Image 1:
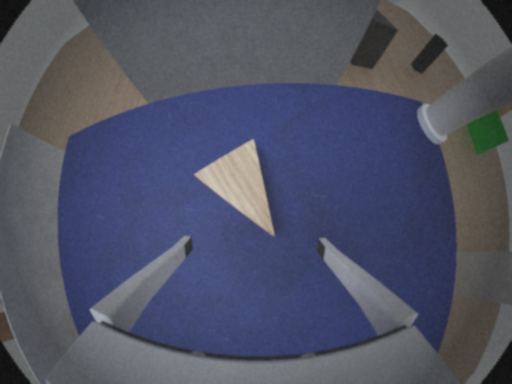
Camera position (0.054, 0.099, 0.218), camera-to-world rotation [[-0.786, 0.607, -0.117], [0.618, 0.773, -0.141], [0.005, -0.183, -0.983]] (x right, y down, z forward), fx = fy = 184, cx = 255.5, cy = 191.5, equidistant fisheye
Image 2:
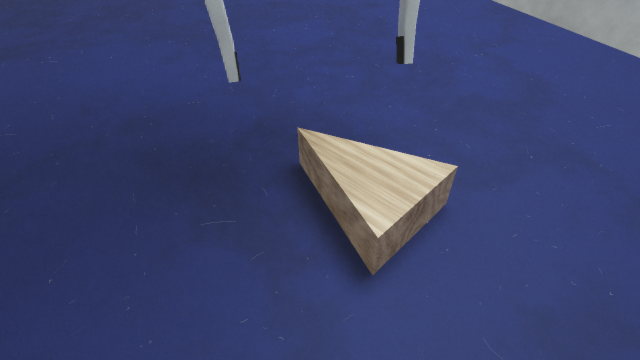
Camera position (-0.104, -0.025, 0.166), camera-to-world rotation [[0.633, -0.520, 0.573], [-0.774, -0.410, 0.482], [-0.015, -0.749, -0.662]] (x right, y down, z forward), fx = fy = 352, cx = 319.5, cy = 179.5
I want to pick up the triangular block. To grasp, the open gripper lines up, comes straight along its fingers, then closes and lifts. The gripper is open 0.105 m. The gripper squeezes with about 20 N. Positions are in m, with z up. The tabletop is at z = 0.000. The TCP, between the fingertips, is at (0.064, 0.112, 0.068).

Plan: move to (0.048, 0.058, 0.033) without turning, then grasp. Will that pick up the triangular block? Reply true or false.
false
